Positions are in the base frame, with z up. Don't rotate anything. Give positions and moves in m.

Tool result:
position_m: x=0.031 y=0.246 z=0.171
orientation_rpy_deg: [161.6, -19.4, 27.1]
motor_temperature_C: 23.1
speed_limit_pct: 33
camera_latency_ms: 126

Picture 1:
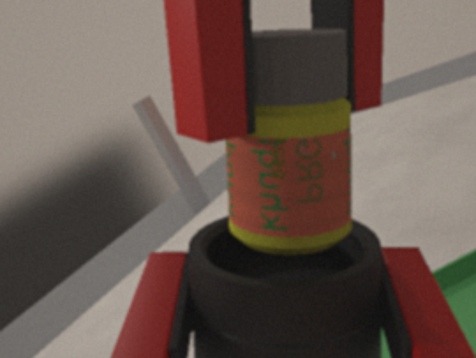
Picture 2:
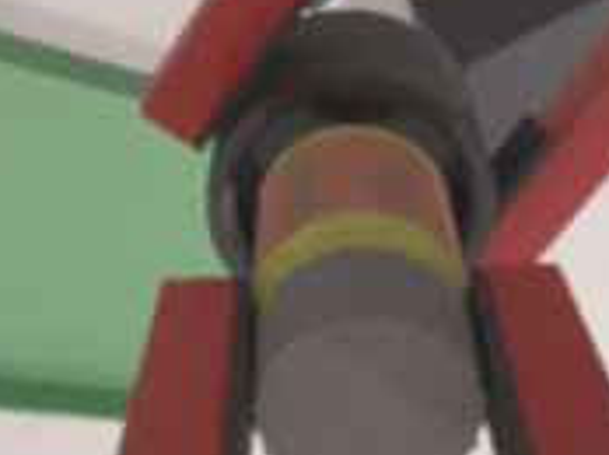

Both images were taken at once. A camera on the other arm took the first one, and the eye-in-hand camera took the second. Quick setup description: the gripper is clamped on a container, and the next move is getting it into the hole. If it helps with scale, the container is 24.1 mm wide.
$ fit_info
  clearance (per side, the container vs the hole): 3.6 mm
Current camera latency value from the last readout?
126 ms
